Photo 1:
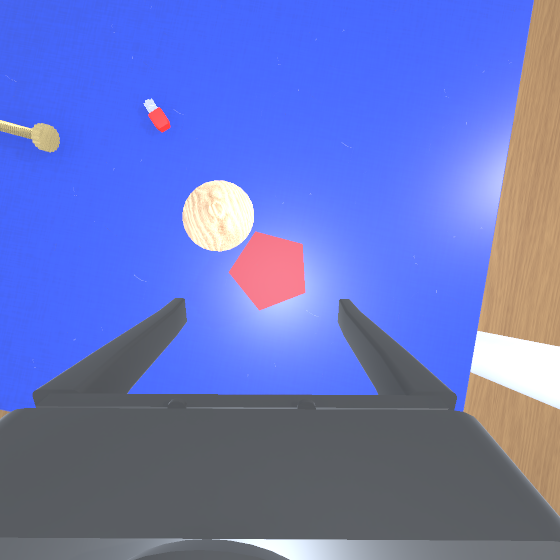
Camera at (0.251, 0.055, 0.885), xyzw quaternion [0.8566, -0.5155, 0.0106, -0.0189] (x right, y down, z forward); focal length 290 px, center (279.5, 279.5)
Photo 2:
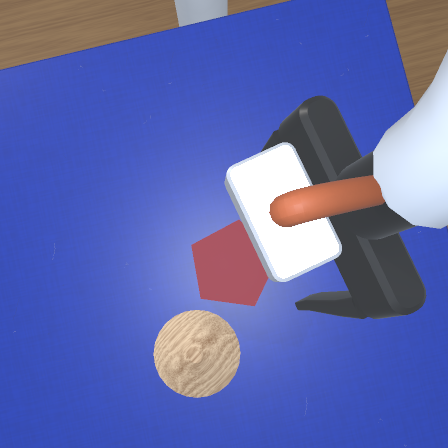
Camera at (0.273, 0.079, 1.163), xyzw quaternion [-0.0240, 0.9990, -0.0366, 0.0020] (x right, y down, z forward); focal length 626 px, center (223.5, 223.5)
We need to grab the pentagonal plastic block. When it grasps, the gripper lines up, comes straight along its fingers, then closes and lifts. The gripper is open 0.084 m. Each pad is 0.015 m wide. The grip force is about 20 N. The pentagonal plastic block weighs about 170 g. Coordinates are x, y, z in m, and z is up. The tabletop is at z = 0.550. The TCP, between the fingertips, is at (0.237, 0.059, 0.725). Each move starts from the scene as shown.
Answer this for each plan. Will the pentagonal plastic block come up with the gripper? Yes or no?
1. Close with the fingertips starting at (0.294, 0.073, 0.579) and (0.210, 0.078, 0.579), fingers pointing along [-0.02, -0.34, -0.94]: No
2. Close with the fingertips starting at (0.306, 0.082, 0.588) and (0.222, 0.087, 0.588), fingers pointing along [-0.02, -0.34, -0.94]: Yes
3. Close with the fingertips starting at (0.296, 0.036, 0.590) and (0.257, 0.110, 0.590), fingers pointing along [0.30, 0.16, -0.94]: No
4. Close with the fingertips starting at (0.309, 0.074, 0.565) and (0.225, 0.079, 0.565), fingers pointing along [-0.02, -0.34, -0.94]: Yes
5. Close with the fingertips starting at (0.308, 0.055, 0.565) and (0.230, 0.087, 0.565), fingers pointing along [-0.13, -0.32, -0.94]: Yes
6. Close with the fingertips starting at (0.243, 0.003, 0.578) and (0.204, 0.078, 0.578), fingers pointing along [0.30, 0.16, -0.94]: No
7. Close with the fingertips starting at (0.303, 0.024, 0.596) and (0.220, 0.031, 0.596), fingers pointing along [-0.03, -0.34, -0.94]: No
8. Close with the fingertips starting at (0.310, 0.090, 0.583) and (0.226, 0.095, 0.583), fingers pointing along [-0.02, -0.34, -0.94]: Yes
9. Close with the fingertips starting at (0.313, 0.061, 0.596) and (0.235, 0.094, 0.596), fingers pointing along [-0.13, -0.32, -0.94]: No
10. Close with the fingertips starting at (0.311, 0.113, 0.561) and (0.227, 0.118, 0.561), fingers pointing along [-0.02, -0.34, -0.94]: No
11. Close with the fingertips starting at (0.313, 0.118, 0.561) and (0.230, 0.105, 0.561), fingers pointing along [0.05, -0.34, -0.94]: No
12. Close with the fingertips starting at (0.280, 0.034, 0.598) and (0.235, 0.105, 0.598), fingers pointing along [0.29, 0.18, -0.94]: No
